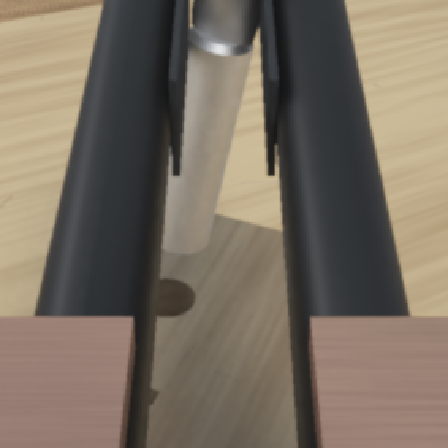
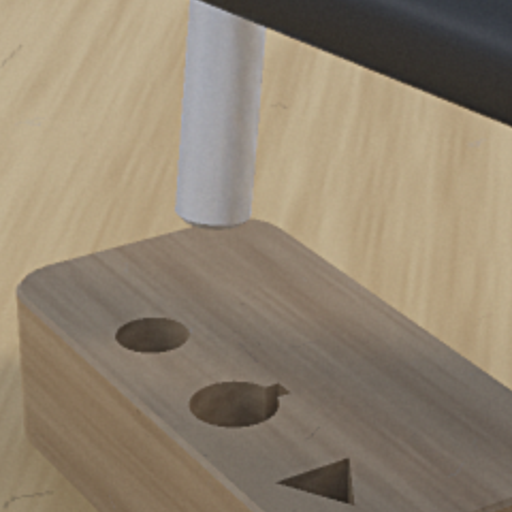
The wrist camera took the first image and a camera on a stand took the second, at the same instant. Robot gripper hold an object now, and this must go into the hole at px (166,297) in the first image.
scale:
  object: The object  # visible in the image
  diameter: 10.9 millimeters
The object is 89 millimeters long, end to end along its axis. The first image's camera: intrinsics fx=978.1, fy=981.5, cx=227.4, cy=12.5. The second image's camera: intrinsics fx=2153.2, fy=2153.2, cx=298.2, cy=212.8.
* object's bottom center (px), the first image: [176, 239]
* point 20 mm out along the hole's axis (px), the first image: [169, 210]
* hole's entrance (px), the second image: [152, 335]
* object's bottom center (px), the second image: [212, 219]
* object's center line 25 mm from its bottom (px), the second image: [225, 51]
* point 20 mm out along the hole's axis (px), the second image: [148, 215]
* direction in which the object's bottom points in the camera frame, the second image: [-0.08, 0.94, 0.32]
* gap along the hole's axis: 21.7 mm
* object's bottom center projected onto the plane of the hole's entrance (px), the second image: [214, 351]
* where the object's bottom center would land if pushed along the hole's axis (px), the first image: [172, 336]
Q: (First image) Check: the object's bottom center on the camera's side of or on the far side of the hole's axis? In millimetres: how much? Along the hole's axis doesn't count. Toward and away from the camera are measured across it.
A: camera's side, 10.7 mm
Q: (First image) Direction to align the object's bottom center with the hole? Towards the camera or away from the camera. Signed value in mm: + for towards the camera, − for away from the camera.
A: -10.7
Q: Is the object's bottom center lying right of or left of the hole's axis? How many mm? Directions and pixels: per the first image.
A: right, 1.5 mm
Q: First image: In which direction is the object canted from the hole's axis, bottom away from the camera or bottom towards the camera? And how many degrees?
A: 0°
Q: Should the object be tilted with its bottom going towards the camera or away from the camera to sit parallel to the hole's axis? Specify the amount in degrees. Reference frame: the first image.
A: 0°
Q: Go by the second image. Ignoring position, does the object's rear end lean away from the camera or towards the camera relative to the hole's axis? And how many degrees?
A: away, 7°
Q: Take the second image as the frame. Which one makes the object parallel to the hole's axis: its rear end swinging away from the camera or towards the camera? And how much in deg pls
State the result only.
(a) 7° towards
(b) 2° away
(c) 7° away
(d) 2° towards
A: a
